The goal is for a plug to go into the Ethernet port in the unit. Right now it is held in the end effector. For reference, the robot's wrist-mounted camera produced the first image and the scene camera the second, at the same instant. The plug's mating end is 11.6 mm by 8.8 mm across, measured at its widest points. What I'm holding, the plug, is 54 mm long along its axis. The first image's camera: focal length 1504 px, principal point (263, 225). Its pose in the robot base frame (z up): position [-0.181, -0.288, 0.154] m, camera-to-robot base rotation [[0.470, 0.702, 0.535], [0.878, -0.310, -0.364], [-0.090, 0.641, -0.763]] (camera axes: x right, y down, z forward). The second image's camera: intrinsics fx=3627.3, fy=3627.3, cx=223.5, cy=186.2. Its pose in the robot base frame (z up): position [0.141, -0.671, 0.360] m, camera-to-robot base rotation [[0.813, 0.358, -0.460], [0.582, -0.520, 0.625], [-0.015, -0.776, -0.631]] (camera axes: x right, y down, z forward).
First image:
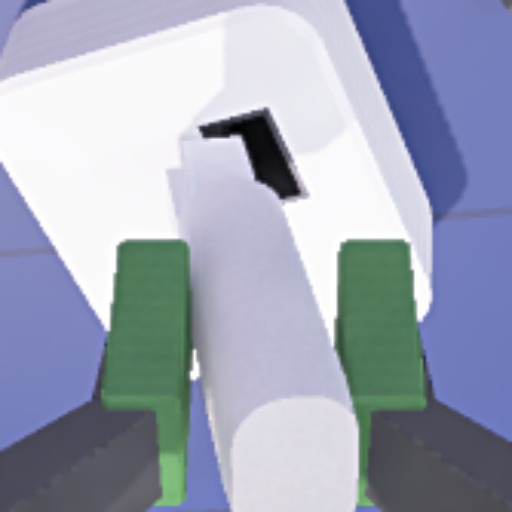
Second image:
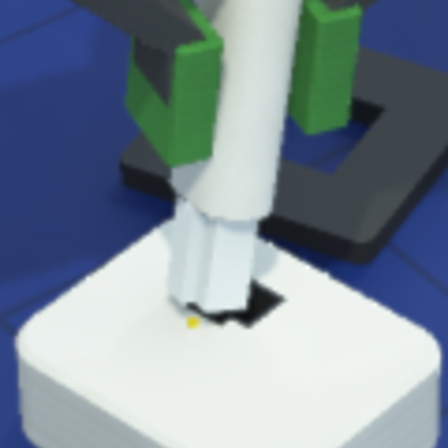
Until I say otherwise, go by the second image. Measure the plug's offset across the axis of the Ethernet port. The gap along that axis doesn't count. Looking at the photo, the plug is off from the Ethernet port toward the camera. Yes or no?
Yes
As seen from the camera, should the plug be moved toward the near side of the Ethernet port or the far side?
far
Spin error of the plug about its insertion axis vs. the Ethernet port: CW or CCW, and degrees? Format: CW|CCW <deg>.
CW 22
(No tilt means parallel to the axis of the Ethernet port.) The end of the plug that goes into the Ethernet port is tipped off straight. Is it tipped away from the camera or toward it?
toward
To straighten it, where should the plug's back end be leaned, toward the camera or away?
It should be leaned toward the camera.
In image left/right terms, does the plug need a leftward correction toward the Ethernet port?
No
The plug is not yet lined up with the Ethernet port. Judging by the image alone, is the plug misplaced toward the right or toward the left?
Toward the left
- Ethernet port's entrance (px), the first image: (255, 162)
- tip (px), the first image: (212, 182)
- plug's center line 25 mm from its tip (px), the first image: (245, 297)
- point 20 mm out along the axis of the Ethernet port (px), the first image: (237, 277)
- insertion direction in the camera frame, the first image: [0.09, -0.64, 0.76]
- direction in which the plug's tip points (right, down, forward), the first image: [-0.16, -0.49, 0.86]
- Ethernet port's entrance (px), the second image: (232, 293)
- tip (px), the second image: (206, 293)
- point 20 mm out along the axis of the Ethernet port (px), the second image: (230, 186)
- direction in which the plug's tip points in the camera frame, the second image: [-0.13, 0.91, 0.39]
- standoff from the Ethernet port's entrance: 3 mm
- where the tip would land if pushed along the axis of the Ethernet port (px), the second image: (207, 308)
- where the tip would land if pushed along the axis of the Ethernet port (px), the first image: (215, 168)
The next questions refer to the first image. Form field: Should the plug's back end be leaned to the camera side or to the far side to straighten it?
The back end should be leaned 13° to the far side.
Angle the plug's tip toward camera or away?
toward
